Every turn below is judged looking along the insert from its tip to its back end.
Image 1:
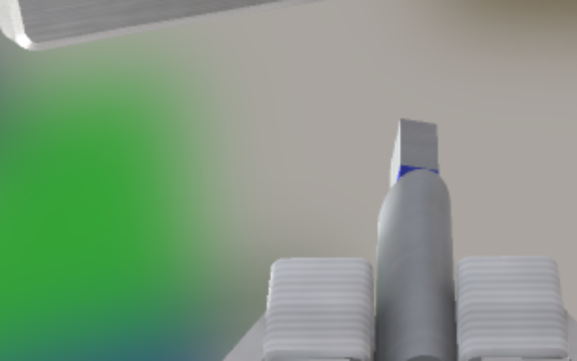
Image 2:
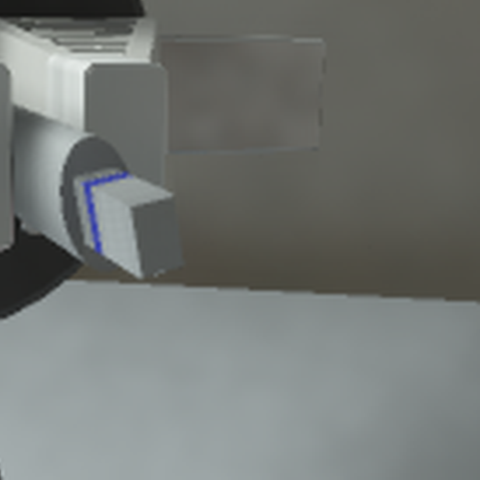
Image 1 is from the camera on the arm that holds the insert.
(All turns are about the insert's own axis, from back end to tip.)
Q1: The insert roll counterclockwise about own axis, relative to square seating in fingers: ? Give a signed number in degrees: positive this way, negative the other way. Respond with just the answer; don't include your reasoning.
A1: 11
